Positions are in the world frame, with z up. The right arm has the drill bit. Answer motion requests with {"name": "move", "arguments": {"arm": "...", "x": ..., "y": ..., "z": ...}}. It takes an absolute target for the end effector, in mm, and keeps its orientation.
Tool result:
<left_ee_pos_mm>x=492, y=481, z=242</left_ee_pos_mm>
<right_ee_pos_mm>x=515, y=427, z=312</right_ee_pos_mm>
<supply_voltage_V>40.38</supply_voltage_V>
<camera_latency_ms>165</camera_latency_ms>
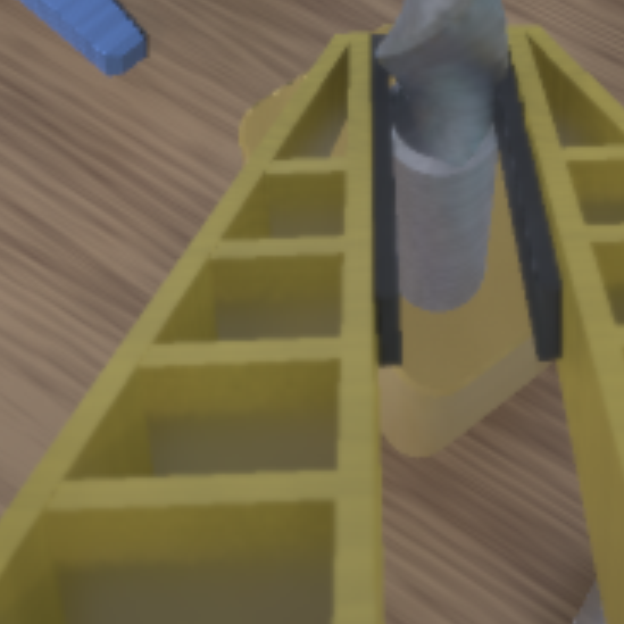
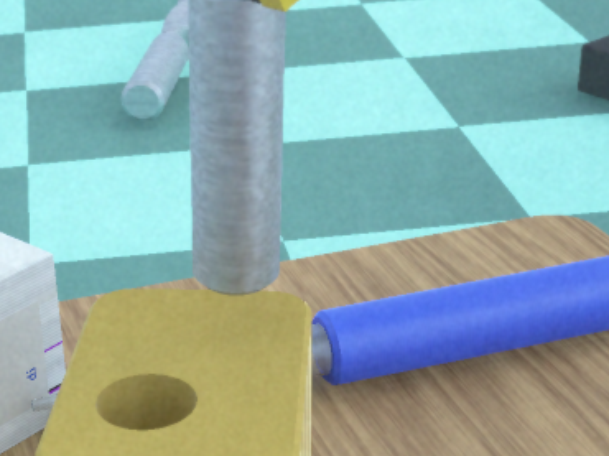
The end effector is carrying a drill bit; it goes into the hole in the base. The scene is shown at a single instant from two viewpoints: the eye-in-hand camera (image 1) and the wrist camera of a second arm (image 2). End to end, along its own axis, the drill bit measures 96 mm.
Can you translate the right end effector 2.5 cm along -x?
{"name": "move", "arguments": {"arm": "right", "x": 490, "y": 427, "z": 312}}
